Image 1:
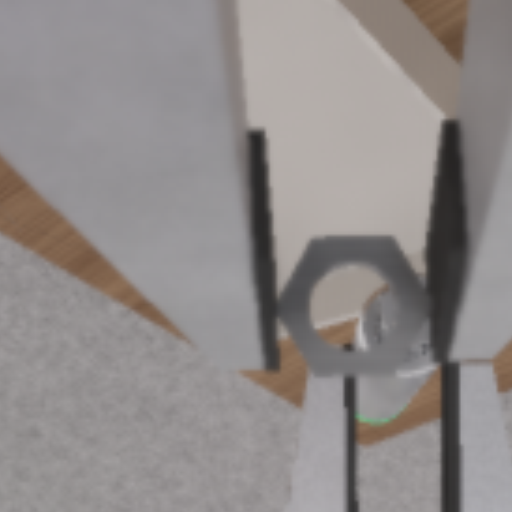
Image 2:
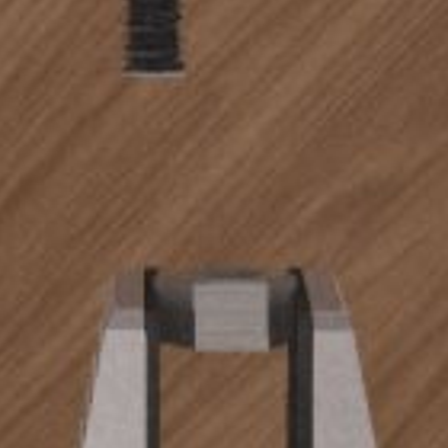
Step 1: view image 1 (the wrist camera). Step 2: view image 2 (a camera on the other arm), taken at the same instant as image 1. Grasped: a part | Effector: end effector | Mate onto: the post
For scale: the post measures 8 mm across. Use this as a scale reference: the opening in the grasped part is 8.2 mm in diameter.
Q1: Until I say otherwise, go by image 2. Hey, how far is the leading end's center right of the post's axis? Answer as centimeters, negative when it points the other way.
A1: 0.75
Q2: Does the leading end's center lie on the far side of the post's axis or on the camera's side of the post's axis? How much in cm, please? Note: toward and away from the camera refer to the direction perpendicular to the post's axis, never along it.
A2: camera's side, 0.20 cm
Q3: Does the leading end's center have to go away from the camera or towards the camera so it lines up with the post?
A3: away
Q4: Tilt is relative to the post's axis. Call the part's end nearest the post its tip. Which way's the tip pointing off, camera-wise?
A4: Away from the camera.
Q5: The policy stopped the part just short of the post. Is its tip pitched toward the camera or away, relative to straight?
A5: Its tip is pitched away from the camera.
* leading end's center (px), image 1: [352, 309]
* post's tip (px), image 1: [415, 309]
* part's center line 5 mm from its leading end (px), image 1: [353, 306]
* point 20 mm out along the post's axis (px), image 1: [428, 283]
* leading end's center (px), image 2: [225, 273]
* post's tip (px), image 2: [153, 75]
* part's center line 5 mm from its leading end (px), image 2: [226, 322]
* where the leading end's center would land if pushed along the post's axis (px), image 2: [223, 76]
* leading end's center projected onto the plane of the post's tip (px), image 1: [347, 332]
